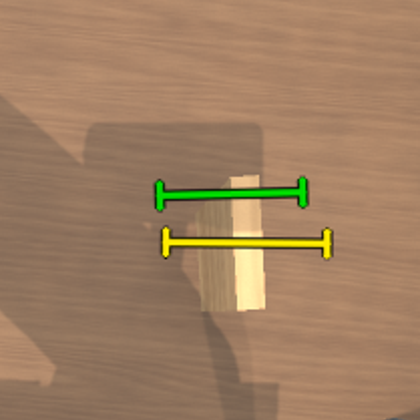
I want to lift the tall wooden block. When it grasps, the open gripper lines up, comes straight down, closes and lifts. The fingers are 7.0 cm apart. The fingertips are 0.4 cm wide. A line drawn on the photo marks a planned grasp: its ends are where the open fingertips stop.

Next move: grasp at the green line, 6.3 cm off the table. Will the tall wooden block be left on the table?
No
